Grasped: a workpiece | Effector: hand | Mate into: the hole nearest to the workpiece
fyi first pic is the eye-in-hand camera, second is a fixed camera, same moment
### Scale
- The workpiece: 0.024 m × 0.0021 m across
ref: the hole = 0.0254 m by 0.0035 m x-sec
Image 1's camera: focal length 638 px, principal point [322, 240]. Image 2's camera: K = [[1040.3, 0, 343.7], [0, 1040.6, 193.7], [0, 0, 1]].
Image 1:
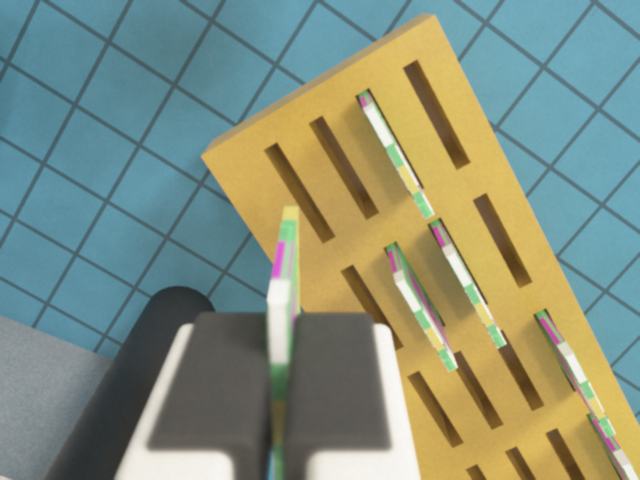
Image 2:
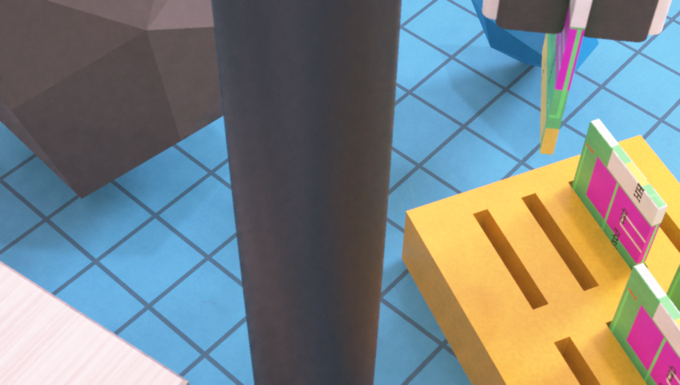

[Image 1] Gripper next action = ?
Twist the workpiece 30.5 degrees counterclockwise, as seen from its back end. Then slide it straight in.
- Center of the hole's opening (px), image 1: [300, 194]
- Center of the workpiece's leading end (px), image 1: [292, 278]
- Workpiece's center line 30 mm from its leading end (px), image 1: [281, 388]
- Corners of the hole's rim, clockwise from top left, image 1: [263, 150], [277, 141], [336, 236], [322, 244]
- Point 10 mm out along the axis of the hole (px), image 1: [299, 208]
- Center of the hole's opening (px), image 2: [509, 257]
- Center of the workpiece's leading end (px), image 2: [547, 101]
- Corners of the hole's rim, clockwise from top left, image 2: [472, 213], [487, 208], [548, 304], [532, 309]
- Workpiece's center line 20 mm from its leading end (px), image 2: [568, 9]
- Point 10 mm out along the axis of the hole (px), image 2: [516, 227]
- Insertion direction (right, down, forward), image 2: [-0.01, 0.63, 0.77]
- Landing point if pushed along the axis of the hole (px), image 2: [510, 258]
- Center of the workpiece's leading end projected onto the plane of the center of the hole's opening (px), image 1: [301, 195]
